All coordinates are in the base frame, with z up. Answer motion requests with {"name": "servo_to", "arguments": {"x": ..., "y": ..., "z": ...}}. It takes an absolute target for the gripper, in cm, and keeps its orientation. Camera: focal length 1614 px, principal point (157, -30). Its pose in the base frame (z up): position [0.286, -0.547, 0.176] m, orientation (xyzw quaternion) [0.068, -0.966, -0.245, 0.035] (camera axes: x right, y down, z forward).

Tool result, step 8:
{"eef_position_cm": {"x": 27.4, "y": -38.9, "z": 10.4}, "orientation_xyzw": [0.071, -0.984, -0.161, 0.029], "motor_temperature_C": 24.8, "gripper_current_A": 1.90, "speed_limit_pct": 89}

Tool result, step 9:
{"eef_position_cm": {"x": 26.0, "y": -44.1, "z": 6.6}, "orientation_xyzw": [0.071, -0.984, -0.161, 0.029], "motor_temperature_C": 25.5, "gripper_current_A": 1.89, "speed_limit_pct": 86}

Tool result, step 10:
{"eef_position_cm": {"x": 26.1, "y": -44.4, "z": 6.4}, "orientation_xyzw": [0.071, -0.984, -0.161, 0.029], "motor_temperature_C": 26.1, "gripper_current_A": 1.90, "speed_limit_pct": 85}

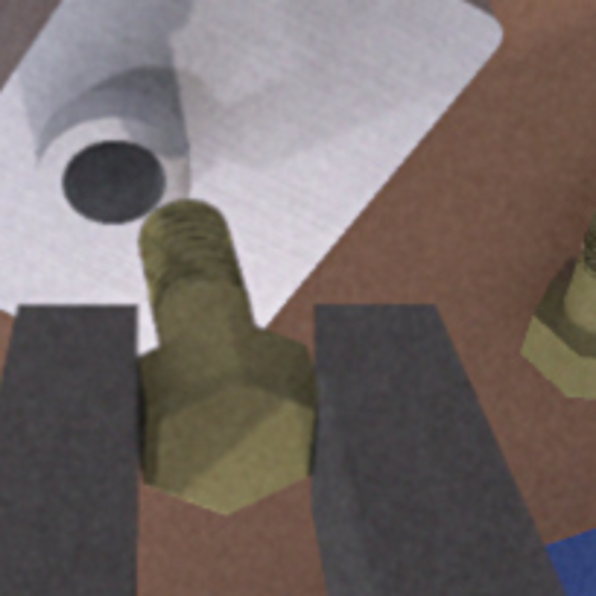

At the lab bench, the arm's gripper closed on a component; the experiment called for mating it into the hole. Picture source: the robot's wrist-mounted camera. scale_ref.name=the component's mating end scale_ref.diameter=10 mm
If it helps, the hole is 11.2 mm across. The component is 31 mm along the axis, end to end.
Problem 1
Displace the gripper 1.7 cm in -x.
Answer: {"name": "servo_to", "arguments": {"x": 24.4, "y": -44.4, "z": 6.4}}
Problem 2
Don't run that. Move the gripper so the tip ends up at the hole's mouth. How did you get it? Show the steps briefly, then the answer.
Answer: Now at {"x": 26.1, "y": -44.4, "z": 6.4}
Move by {"x": 0.8, "y": -0.2, "z": -0.5}
x: 26.1 + 0.8 = 26.9
y: -44.4 - 0.2 = -44.6
z: 6.4 - 0.5 = 5.9
Answer: {"name": "servo_to", "arguments": {"x": 26.9, "y": -44.6, "z": 5.9}}
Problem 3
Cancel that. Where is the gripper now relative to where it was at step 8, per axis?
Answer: {"x": -1.3, "y": -5.5, "z": -4.0}
